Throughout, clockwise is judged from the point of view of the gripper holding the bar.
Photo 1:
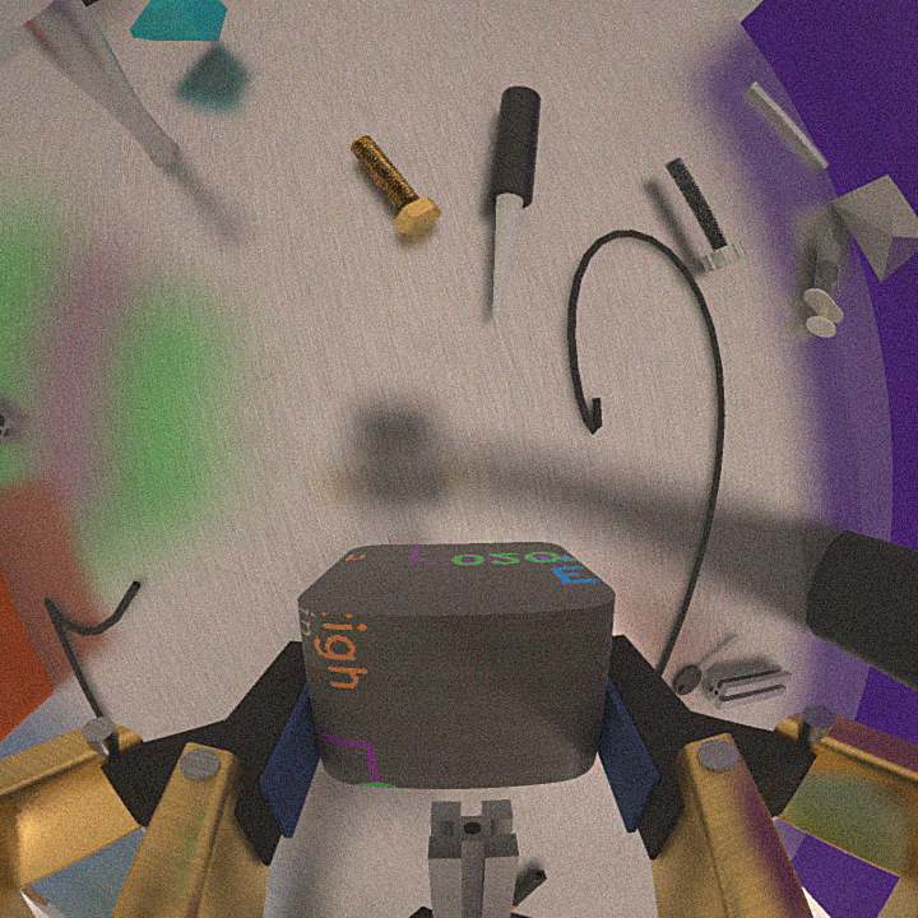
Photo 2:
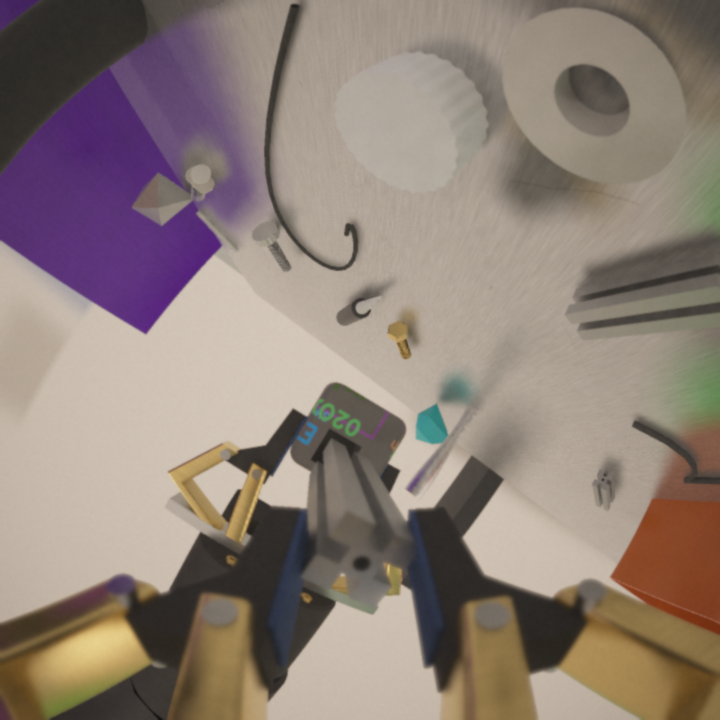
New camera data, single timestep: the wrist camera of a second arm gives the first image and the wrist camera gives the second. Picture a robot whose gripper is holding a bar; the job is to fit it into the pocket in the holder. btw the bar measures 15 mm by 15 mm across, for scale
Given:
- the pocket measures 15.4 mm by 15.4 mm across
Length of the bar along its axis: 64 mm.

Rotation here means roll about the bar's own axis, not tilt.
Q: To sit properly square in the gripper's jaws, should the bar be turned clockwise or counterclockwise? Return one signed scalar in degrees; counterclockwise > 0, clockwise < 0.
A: 31
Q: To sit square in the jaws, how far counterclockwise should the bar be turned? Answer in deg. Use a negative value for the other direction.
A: 31
